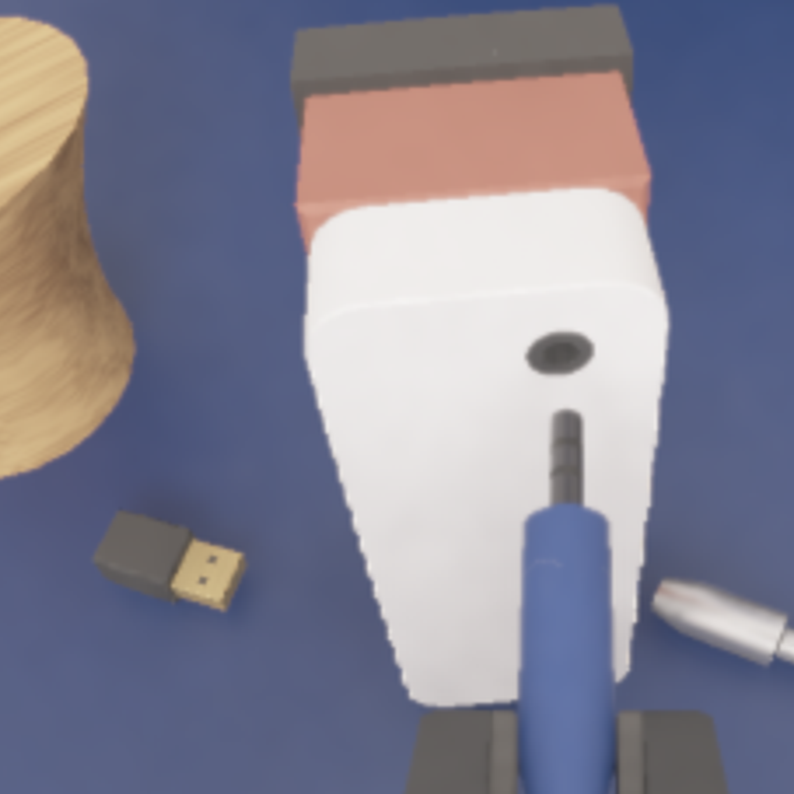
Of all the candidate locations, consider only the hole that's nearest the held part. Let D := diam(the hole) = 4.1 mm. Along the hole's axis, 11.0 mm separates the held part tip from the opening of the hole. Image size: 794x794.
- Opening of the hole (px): (560, 353)
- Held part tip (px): (566, 415)
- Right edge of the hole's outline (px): (578, 350)
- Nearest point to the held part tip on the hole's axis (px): (573, 431)
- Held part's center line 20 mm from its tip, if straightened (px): (594, 581)
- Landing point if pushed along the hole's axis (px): (553, 336)
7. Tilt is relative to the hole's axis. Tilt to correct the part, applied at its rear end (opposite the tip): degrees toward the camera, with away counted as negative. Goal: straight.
-1.9°
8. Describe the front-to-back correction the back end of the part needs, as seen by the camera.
Leaning away from the camera
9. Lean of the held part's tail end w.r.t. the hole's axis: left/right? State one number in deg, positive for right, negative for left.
-7.3
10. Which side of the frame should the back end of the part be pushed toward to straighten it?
Right
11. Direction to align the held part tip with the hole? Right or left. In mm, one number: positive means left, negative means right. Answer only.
-0.4
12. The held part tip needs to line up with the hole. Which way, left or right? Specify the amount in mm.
0.4 mm right
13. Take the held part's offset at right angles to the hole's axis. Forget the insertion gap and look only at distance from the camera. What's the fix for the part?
Move it away from the camera.
